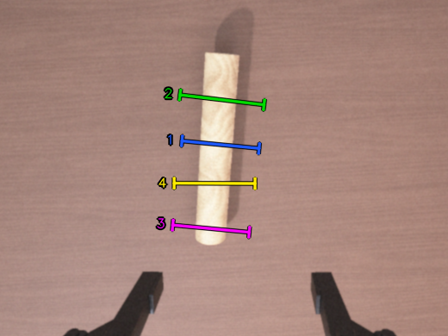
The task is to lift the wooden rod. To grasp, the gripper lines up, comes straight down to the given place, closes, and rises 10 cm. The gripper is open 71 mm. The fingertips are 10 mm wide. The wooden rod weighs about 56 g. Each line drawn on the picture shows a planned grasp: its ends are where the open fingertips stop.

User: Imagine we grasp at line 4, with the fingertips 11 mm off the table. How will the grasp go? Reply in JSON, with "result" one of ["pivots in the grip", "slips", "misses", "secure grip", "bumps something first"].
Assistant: {"result": "secure grip"}
